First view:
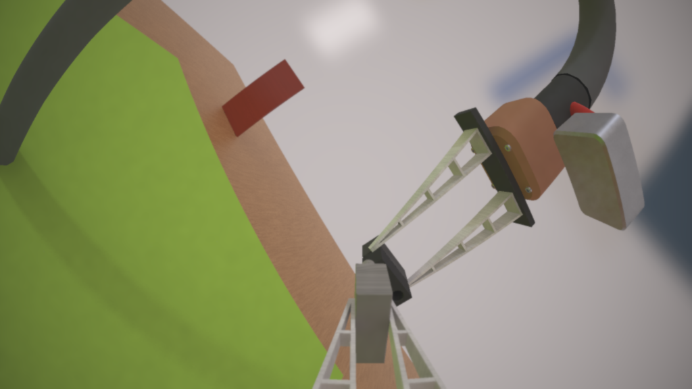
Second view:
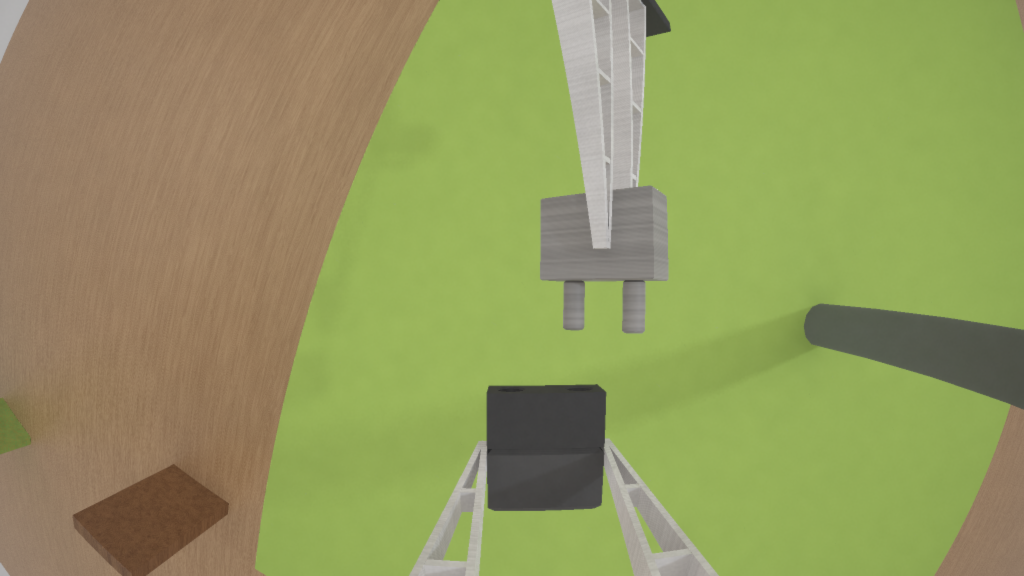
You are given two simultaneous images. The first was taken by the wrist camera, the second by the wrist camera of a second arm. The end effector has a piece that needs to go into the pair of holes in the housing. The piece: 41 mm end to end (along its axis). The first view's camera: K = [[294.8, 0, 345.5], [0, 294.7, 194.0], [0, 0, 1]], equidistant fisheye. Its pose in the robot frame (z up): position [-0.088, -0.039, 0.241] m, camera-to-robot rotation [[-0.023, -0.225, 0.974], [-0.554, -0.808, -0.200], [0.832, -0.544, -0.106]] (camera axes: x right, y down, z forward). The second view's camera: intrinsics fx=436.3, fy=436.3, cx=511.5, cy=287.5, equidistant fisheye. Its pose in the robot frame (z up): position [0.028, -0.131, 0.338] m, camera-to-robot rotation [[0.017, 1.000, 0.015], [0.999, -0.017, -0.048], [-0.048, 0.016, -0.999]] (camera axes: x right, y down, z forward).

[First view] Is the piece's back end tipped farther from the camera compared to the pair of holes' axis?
No
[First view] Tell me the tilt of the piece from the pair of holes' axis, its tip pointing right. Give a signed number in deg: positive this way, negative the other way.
-1.6
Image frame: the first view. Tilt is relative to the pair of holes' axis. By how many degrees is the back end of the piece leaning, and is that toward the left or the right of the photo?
1.6°, toward the right.
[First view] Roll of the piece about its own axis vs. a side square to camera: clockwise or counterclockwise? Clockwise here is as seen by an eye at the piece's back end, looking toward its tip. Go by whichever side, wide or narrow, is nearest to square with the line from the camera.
Clockwise
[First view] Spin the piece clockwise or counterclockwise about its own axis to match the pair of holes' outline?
Counterclockwise
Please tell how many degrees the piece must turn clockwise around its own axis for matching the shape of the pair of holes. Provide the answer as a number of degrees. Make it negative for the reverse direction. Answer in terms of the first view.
-37.5
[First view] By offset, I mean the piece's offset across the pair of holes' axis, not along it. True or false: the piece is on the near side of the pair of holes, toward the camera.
True
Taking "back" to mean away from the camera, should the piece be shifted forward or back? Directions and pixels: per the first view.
back
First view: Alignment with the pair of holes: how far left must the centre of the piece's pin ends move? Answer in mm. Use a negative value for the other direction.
-11.2
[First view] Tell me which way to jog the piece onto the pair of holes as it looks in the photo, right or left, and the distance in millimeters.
Right, 11.2 millimeters
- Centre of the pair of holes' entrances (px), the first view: (388, 285)
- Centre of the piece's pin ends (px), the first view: (367, 282)
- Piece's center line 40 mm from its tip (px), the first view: (371, 331)
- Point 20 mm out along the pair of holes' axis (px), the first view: (391, 305)
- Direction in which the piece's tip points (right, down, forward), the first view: [0.02, -0.22, 0.98]
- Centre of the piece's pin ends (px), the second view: (602, 331)
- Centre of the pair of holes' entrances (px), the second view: (545, 389)
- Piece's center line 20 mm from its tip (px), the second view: (603, 264)
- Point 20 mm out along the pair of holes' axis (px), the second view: (545, 319)
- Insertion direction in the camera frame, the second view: [0.00, 1.00, -0.06]
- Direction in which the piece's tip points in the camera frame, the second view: [-0.01, 1.00, -0.02]
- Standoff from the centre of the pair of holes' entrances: 16.5 mm
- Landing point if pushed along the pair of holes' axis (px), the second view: (601, 385)
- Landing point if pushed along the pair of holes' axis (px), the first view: (366, 266)
